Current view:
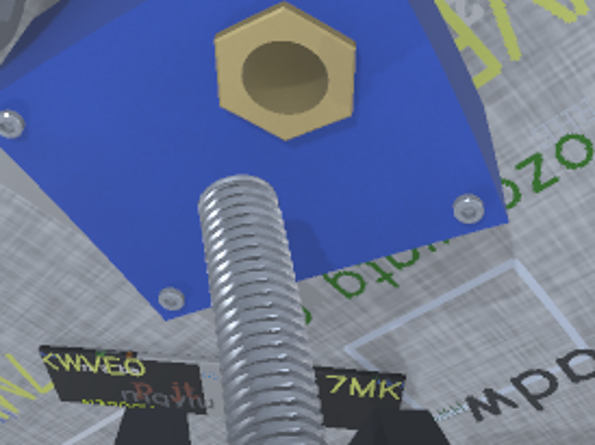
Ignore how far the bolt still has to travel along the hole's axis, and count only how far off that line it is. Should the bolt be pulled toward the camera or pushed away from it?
pulled
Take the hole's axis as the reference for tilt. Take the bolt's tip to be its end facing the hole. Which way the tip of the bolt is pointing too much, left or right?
It points too much to the left.
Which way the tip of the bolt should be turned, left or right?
It should be turned to the right.
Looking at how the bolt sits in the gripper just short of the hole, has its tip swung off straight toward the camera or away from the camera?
Its tip has swung 4° toward the camera.
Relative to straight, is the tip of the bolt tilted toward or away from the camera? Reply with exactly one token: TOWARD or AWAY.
TOWARD
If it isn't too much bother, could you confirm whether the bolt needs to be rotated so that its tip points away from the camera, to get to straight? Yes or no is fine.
Yes
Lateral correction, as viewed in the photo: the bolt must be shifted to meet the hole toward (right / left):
Right
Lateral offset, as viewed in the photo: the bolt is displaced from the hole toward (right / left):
Left
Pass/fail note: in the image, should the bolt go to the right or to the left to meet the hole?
To the right
